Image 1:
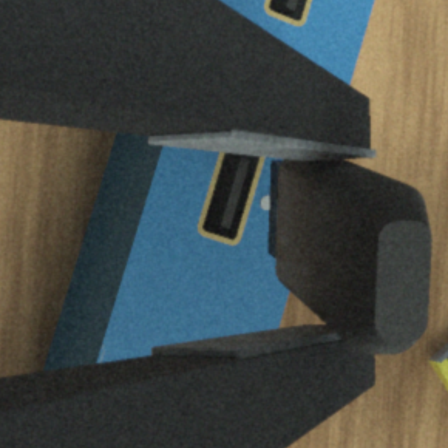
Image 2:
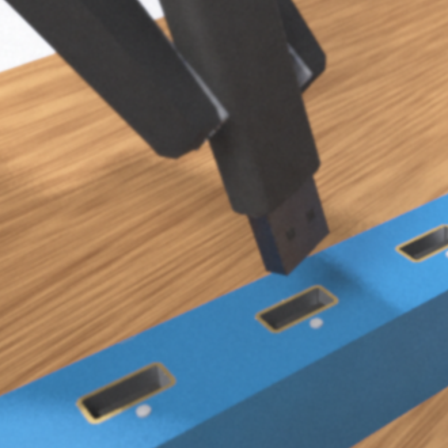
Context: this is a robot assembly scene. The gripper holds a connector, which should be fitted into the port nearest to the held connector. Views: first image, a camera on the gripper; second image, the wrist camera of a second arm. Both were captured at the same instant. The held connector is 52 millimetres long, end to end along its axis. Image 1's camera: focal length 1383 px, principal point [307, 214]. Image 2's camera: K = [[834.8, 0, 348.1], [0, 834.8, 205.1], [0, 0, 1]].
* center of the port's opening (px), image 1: [231, 191]
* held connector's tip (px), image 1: [286, 206]
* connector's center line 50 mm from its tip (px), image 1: [397, 277]
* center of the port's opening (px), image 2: [297, 308]
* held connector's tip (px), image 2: [298, 252]
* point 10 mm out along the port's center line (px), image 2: [295, 260]
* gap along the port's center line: 13.5 mm
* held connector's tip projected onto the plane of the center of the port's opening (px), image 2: [301, 319]
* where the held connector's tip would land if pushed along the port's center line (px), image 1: [246, 205]
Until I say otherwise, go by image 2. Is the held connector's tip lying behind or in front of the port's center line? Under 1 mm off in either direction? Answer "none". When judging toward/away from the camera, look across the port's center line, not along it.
in front
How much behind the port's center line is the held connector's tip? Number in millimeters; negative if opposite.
-2.9
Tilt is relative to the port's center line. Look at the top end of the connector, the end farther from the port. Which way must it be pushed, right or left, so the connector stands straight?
Right
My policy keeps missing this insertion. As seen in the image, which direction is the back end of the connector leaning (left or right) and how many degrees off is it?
Left, 13 degrees
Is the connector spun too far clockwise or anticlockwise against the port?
anticlockwise
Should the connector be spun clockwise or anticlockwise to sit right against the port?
clockwise
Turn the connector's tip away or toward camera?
away
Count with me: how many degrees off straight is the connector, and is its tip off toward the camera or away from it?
2 degrees, toward the camera.
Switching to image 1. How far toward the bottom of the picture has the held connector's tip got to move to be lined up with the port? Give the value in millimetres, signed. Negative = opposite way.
-1.9
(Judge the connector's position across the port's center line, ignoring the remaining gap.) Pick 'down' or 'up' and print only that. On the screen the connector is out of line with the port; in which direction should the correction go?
up
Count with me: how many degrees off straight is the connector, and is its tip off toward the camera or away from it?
11 degrees, away from the camera.
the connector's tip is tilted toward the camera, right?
no
